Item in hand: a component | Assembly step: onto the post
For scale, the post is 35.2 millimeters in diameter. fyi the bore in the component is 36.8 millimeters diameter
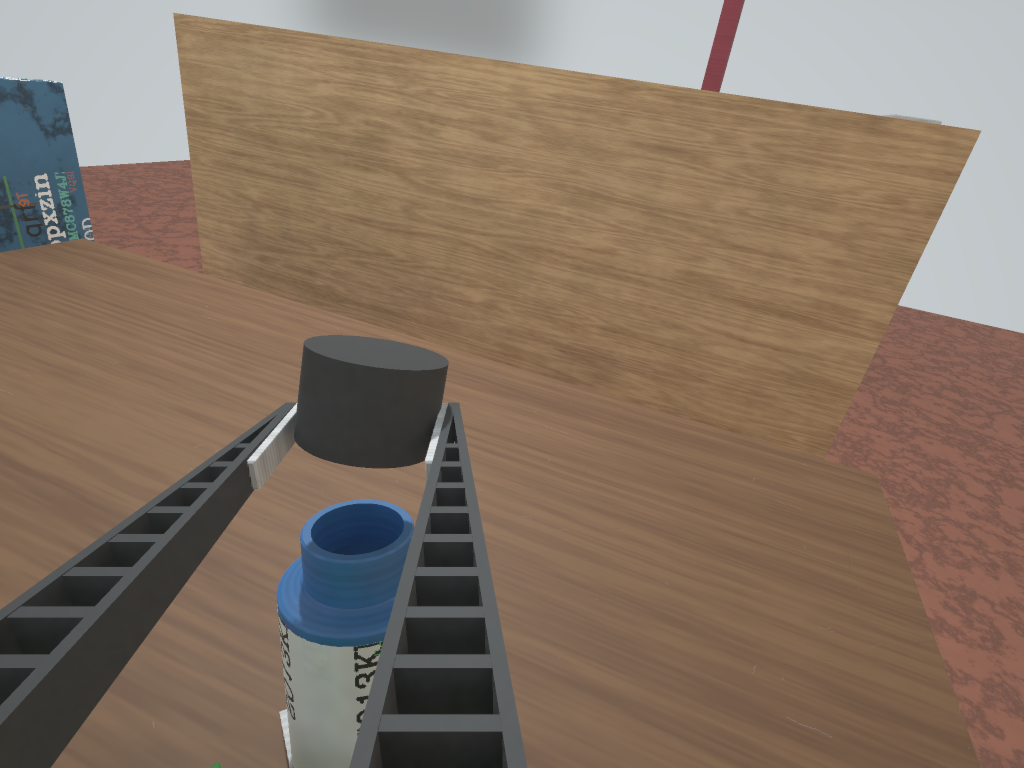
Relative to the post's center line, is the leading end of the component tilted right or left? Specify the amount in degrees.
left, 9 degrees

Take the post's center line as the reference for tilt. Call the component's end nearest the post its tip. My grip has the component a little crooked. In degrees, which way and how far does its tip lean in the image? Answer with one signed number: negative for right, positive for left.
9°

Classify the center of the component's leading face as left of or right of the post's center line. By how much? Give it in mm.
right, 3.2 mm

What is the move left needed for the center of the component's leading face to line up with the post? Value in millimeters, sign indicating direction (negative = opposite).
3.2

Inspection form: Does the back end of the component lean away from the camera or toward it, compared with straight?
The back end leans 4° away from the camera.

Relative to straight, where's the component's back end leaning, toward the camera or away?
It's leaning away from the camera.

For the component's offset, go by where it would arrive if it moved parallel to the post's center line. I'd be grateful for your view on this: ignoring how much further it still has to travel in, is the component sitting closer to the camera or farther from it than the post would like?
closer

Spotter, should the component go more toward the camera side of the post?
No

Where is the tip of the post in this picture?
(358, 527)

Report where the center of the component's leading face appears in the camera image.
(366, 441)

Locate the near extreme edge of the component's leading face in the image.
(368, 468)

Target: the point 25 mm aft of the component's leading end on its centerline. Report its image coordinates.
(377, 361)

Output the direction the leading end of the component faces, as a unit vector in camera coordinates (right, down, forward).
[-0.18, 0.96, 0.22]

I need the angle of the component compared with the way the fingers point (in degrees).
99 degrees

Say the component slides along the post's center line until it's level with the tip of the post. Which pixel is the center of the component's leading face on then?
(368, 528)

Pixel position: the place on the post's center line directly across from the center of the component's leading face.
(355, 440)
